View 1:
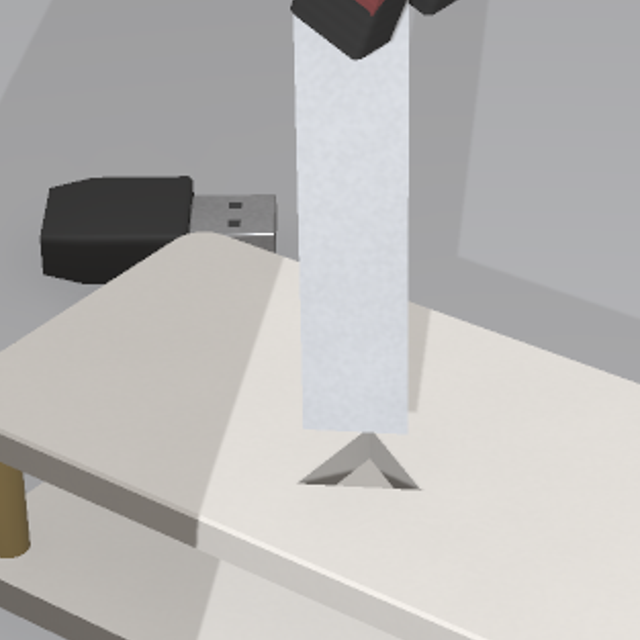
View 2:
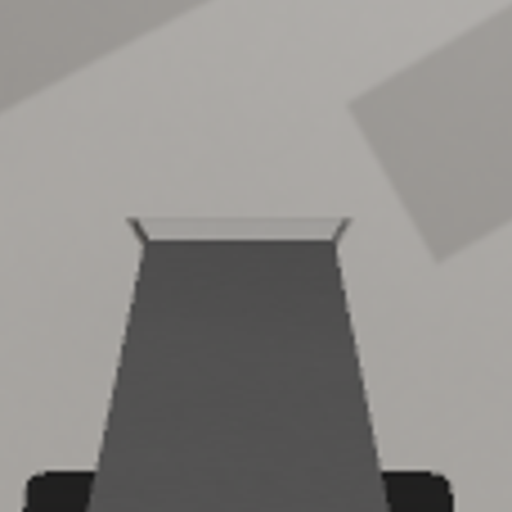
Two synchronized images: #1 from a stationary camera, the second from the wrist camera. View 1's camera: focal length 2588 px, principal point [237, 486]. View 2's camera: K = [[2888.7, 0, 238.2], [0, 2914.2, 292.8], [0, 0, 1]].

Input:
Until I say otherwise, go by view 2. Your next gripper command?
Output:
It's lined up and straight, so slide it straight in.
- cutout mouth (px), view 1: [362, 465]
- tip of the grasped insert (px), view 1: [358, 415]
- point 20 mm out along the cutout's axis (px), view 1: [361, 305]
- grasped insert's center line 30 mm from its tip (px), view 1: [356, 163]
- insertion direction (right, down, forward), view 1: [0.03, 0.82, 0.57]
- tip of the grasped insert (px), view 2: [239, 294]
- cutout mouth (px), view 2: [240, 283]
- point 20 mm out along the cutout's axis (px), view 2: [240, 347]
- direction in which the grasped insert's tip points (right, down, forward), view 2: [0.00, -0.17, 0.98]
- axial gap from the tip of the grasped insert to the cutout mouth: 6 mm
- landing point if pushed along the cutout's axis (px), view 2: [239, 275]
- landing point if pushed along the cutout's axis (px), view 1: [358, 464]
